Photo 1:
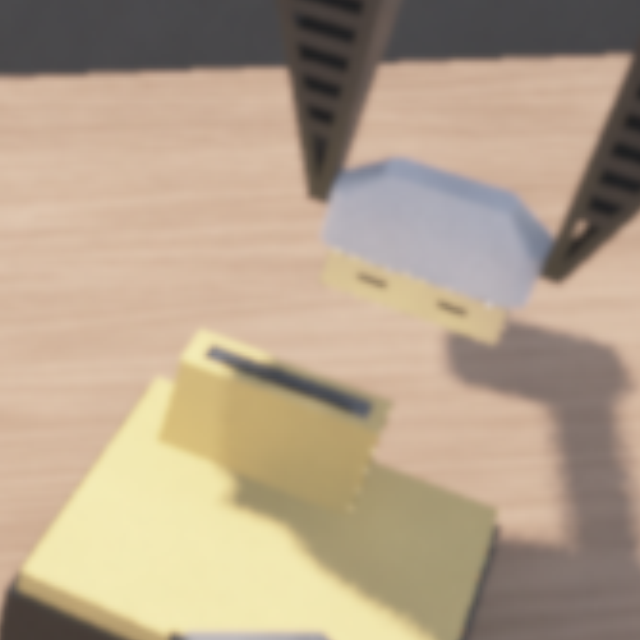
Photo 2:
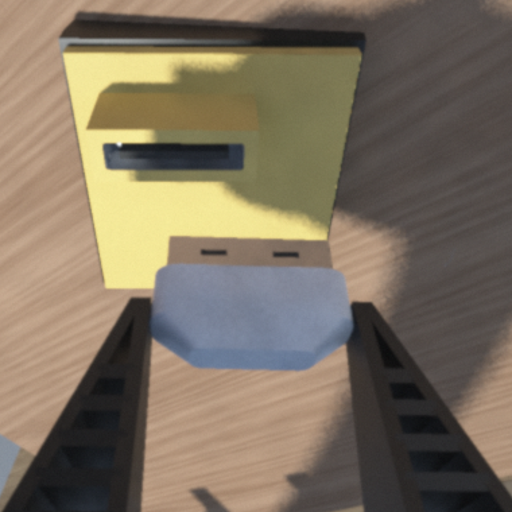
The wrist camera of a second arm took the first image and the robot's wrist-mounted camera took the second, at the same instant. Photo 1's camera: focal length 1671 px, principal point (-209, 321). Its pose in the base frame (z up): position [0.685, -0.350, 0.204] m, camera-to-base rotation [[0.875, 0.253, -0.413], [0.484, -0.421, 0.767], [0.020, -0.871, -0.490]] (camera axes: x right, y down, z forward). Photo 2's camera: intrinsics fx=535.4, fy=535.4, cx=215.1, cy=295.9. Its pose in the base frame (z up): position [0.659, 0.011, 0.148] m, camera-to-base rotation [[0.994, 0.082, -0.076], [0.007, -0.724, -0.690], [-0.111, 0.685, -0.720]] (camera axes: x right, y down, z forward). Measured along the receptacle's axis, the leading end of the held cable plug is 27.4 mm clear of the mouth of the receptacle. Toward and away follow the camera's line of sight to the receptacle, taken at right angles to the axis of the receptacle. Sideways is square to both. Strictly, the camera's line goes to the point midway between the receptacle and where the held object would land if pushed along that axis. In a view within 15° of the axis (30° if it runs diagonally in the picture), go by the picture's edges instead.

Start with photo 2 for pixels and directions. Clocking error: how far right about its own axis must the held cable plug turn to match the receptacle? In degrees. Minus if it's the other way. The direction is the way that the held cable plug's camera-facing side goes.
-1

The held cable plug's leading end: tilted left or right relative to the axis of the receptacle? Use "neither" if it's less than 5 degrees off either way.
neither

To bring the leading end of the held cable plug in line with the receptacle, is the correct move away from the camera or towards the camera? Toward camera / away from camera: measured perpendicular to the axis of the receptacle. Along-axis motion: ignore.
Towards

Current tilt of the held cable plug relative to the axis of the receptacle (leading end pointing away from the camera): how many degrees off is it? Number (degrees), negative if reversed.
-9

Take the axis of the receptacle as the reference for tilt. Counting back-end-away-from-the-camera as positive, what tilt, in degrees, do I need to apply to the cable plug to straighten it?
-9 degrees

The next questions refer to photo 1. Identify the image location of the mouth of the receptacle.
(287, 380)

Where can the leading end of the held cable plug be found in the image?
(409, 304)

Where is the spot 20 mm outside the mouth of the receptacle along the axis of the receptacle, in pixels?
(316, 294)

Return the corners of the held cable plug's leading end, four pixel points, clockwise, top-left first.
(327, 264), (504, 326), (496, 346), (316, 282)

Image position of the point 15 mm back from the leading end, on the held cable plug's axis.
(432, 239)

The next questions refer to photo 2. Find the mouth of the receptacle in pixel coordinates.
(174, 157)

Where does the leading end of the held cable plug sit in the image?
(248, 247)

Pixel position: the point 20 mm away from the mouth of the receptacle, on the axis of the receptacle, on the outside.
(169, 204)

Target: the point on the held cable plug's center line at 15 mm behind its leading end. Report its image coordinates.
(250, 305)

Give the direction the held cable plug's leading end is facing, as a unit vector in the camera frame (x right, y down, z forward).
[0.01, -0.80, 0.61]

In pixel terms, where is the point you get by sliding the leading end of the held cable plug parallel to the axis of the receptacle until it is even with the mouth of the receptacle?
(242, 178)

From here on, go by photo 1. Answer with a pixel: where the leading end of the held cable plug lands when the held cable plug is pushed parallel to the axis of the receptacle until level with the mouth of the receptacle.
(364, 425)
